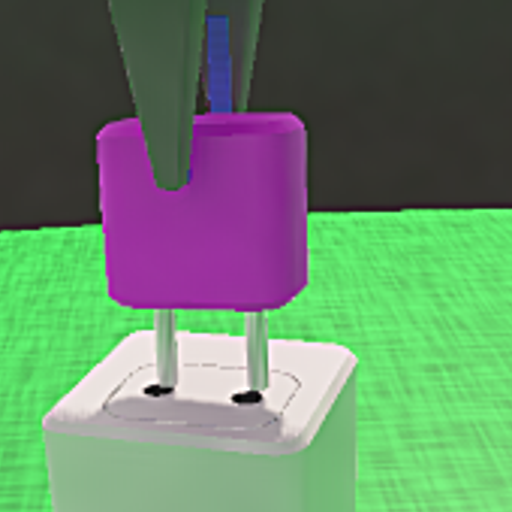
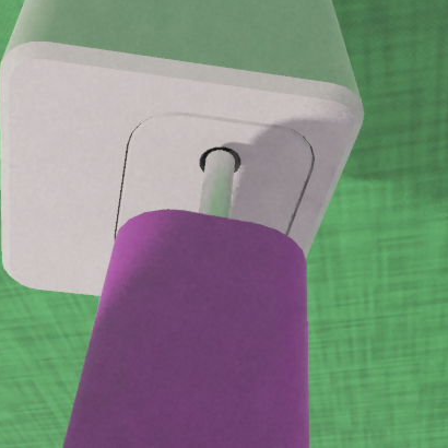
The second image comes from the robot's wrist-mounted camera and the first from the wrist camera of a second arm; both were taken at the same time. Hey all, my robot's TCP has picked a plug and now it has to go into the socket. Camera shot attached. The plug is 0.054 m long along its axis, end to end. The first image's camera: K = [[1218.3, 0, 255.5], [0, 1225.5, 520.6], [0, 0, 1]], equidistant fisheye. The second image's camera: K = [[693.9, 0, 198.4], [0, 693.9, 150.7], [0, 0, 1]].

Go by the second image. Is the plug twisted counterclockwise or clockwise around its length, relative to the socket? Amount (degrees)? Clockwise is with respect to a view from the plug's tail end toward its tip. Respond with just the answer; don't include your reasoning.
counterclockwise, 1 degree
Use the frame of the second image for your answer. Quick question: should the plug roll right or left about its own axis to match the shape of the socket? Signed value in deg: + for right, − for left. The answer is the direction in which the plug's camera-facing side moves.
1
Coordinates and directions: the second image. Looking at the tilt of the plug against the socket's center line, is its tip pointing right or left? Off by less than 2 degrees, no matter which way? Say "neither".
right
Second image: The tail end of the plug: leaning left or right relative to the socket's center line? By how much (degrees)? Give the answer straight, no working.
left, 6 degrees
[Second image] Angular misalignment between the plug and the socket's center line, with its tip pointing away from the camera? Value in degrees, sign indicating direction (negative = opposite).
-1
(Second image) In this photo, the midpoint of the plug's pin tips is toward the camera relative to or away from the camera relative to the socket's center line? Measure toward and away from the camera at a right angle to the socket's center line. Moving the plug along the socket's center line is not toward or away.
toward
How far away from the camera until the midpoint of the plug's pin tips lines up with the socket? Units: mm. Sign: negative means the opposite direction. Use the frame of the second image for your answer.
2
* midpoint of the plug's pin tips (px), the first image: [213, 387]
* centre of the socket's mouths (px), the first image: [202, 393]
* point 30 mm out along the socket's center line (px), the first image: [195, 251]
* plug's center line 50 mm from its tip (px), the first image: [201, 137]
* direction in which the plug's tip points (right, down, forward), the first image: [0.03, 0.92, 0.40]
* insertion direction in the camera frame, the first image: [0.03, 0.87, 0.49]
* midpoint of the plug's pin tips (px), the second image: [210, 201]
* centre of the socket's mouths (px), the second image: [209, 204]
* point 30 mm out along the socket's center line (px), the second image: [211, 366]
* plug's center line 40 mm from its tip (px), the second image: [180, 443]
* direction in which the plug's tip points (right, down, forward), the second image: [0.10, -0.66, 0.74]
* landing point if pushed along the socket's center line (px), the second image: [210, 194]
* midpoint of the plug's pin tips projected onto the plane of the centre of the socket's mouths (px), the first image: [213, 394]
